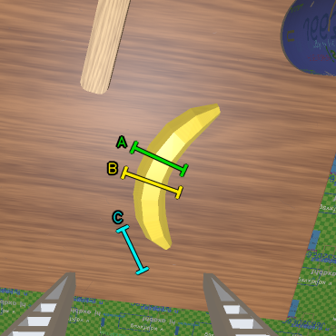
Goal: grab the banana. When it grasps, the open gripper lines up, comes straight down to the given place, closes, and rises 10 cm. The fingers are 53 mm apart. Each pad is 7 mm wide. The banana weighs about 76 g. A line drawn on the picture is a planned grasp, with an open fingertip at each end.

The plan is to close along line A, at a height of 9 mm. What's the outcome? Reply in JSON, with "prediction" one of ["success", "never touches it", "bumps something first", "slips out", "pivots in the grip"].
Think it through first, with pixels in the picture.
Open fingertips: (133, 147) and (183, 170)
Way in: clear.
The fingers overlap it by 18 mm from their tips.
Width at the pads: 30 mm
Once gripped, the pads press on it head-on.
Weight: about 76 g
Center of mass: (162, 175), 16 mm horizontally from the middle of where it's gripped
The pads can hold that.
Answer: {"prediction": "success"}
